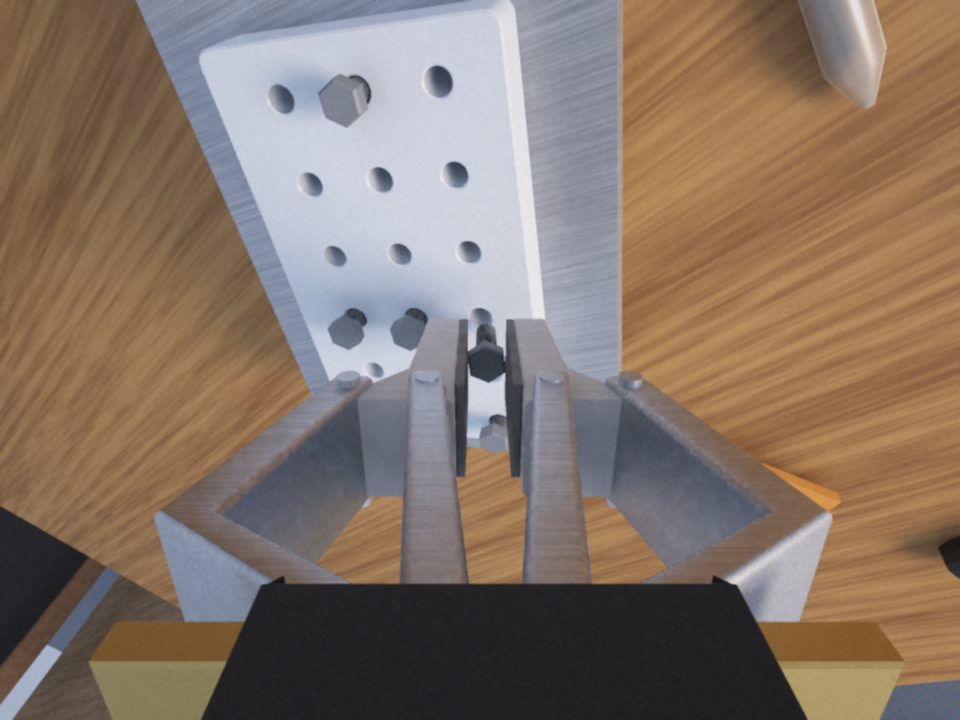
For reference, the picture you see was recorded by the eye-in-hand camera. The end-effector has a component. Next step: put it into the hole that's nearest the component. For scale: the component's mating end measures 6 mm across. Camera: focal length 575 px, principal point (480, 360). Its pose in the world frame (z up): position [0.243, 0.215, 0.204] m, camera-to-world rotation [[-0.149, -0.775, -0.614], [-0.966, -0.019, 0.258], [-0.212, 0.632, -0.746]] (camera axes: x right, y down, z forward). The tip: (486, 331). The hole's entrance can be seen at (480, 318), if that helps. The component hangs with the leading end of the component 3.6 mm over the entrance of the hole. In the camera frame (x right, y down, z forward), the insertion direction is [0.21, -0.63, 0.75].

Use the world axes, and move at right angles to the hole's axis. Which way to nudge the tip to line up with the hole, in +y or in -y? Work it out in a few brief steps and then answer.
Move right ≈ -3.0 mm, along [-0.41, -0.91, 0.00]
Move away from the camera ≈ -1.4 mm, along [-0.91, 0.41, 0.00]
y: -3.0 × -0.91 + -1.4 × 0.41 = 2.2 mm
Final answer: +y
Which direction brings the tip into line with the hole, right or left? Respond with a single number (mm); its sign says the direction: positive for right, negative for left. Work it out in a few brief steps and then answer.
Tip at (486, 331), hole at (480, 318)
Gap along the axis ≈ 3.6 mm
Pushed straight in, it lands at (488, 324)
Its miss has a component of 9.9 px right
Scale that way ≈ 3.34 px/mm
Offset = 9.9 / 3.34 = 3.0 mm
Final answer: -3.0
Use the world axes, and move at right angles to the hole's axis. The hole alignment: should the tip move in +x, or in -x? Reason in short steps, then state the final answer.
Move right ≈ -3.0 mm, along [-0.41, -0.91, 0.00]
Move away from the camera ≈ -1.4 mm, along [-0.91, 0.41, 0.00]
x: -3.0 × -0.41 + -1.4 × -0.91 = 2.5 mm
Final answer: +x
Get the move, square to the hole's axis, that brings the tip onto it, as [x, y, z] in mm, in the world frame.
[2.5, 2.2, 0.0]
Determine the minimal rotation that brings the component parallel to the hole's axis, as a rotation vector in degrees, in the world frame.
[-14, -14, 0]
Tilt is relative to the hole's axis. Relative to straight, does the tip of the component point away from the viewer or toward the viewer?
away
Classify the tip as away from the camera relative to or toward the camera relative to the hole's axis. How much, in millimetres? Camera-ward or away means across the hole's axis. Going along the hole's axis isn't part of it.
Away, 1.4 mm
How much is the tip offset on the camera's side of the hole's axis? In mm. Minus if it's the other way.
-1.4
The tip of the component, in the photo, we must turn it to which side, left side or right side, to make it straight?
right
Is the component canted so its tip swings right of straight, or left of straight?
Left
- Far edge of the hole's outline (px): (477, 326)
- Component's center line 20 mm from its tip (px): (486, 360)
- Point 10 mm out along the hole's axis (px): (472, 338)
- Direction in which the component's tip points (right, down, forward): [0.00, -0.42, 0.91]
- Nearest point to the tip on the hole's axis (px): (477, 325)
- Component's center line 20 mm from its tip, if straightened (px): (470, 376)
